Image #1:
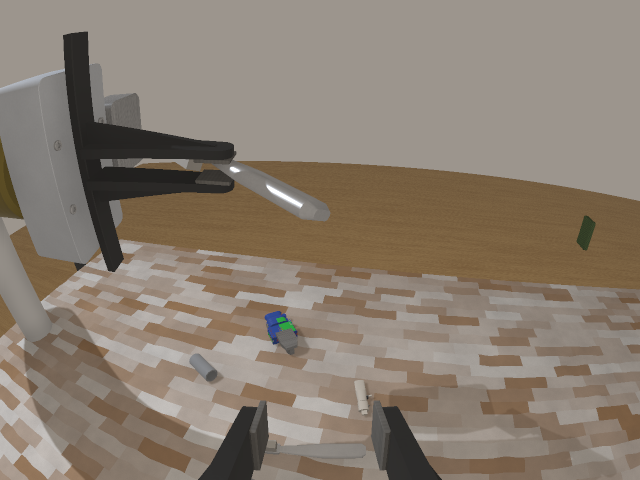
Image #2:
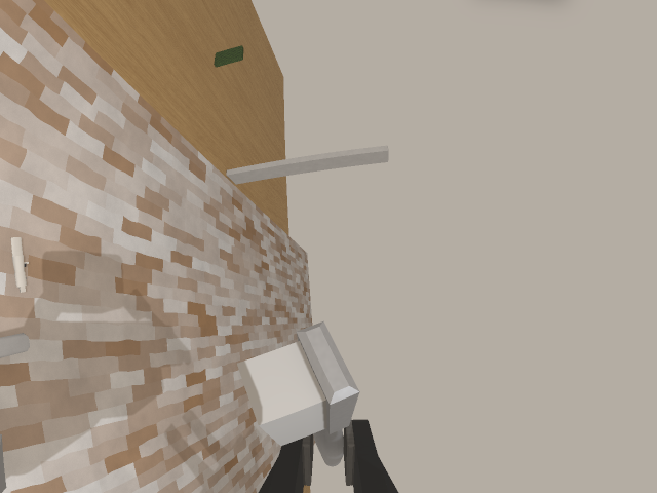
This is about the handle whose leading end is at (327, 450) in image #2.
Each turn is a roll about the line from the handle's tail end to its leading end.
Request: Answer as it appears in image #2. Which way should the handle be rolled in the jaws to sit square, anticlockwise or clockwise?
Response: clockwise
